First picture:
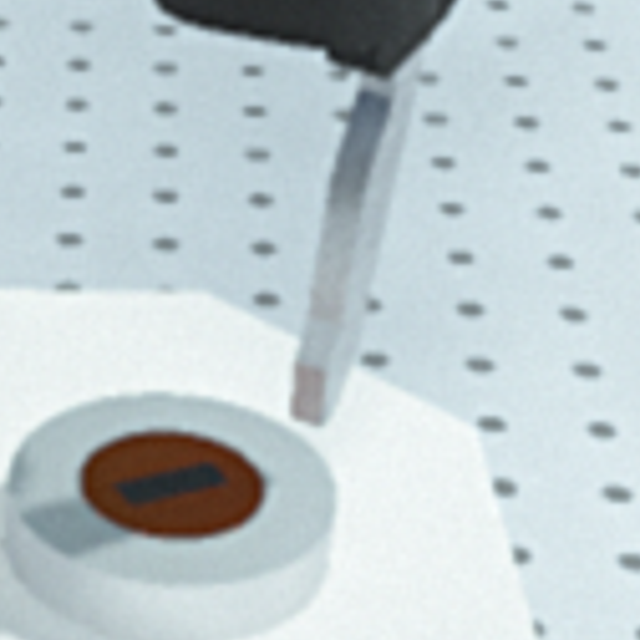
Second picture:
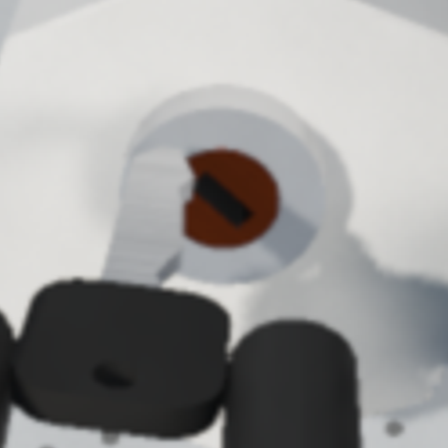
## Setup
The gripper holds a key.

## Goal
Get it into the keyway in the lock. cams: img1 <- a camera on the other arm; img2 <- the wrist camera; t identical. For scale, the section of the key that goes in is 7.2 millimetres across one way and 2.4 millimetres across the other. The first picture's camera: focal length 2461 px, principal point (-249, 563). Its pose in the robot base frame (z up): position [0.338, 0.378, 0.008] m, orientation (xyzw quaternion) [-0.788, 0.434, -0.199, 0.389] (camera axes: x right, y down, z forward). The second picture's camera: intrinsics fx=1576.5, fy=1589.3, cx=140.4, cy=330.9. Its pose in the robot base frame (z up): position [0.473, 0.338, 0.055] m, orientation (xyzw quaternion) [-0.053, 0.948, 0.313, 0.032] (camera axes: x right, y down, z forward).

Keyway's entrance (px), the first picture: (171, 484)
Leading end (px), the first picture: (311, 416)
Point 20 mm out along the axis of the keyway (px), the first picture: (196, 238)
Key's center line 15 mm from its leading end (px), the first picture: (351, 229)
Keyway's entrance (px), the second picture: (221, 200)
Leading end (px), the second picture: (169, 158)
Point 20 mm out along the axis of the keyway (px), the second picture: (211, 303)
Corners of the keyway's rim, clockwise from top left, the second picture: (187, 186), (206, 170), (255, 213), (237, 228)
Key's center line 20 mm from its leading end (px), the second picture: (147, 253)
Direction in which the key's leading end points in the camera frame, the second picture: [0.12, -0.54, 0.83]
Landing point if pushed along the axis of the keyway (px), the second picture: (173, 136)
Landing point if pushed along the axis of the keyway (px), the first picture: (303, 471)
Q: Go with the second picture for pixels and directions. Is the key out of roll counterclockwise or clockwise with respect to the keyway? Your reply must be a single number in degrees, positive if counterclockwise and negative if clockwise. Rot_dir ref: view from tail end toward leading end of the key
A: 39
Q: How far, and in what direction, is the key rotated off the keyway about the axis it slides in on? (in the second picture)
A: 39 degrees counterclockwise
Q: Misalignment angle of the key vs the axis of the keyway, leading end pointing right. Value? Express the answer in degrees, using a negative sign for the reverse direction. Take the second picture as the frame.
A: 2
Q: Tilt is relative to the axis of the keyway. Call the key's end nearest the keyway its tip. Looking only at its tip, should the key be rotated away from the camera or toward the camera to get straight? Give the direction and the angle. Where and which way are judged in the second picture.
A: Toward the camera, 3°
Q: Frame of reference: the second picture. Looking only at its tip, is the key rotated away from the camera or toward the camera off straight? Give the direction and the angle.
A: Away from the camera, 3°
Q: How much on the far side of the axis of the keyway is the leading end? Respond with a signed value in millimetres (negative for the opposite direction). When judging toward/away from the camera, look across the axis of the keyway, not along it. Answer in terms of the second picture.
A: -7.2
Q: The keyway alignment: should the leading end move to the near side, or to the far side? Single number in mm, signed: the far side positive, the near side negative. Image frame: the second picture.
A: 7.2
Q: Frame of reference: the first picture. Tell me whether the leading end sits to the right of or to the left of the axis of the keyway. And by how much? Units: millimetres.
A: 9.0 mm right
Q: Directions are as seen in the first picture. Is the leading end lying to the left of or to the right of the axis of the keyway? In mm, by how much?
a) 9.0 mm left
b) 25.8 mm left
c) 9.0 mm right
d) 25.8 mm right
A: c
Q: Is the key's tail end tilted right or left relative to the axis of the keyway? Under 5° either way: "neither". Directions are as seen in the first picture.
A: neither
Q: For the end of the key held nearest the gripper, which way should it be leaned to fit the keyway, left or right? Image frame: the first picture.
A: left
